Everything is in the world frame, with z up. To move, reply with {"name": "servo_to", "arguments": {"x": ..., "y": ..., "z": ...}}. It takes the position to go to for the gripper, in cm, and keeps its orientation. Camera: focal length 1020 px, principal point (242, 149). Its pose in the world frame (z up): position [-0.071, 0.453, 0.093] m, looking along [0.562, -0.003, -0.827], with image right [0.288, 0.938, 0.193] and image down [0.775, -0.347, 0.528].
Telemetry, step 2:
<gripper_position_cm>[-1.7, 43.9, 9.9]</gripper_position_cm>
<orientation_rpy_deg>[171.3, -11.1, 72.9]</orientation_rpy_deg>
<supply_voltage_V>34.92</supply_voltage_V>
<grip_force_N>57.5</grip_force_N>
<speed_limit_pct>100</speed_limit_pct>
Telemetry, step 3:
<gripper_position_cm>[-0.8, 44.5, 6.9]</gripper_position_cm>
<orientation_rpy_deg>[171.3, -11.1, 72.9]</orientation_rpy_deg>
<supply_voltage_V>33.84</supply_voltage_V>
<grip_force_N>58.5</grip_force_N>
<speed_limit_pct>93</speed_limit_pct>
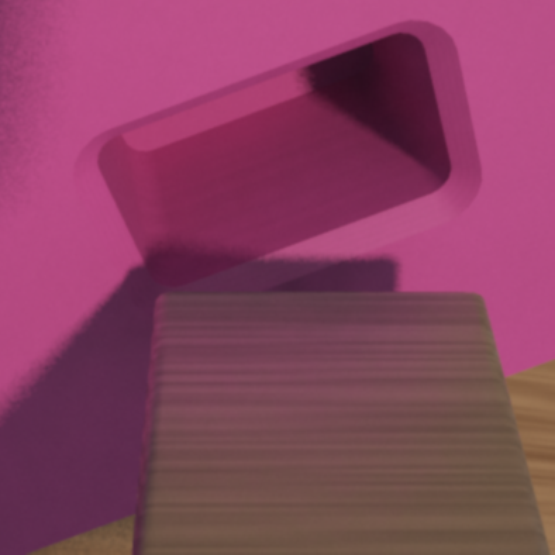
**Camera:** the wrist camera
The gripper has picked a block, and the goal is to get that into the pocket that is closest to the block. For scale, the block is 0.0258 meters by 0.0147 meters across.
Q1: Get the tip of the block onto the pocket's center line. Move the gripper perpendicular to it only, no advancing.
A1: {"name": "servo_to", "arguments": {"x": -2.0, "y": 44.8, "z": 6.9}}
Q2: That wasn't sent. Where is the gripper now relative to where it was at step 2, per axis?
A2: [0.9, 0.6, -3.0]
